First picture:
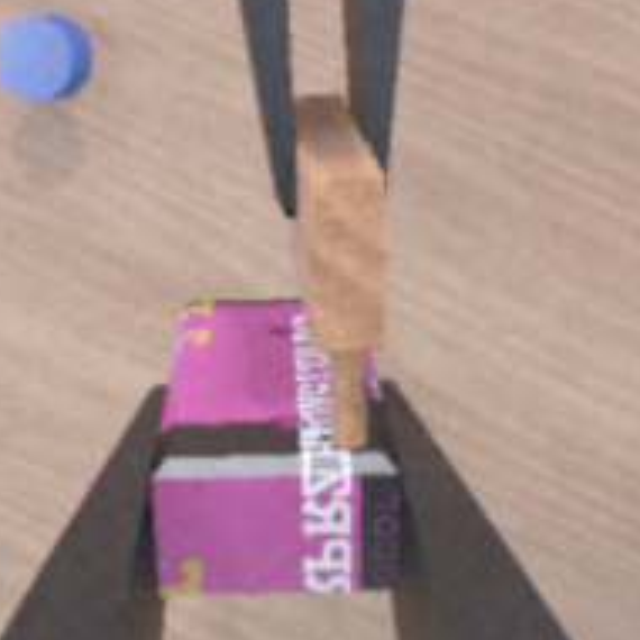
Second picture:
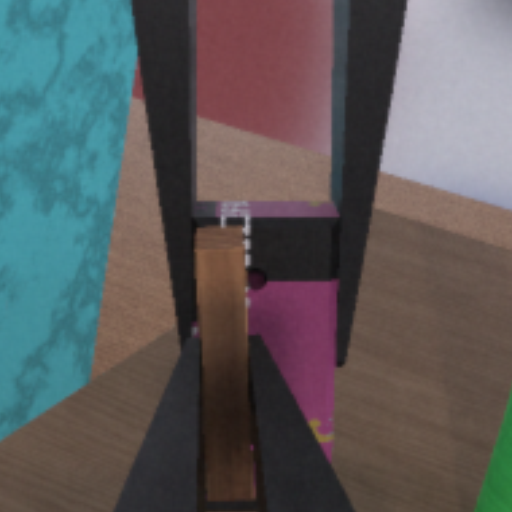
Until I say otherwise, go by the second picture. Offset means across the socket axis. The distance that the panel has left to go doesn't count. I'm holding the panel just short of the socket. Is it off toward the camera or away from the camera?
It's off toward the camera.
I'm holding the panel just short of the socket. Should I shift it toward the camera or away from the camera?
I should shift it away from the camera.
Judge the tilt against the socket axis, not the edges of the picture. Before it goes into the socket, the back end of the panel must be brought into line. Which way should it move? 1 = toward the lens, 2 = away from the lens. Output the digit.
2
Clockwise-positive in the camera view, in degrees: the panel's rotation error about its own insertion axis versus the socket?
-2°
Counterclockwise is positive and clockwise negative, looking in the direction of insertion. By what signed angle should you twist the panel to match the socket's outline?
-2°
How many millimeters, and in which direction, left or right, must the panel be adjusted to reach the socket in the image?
6 mm, right
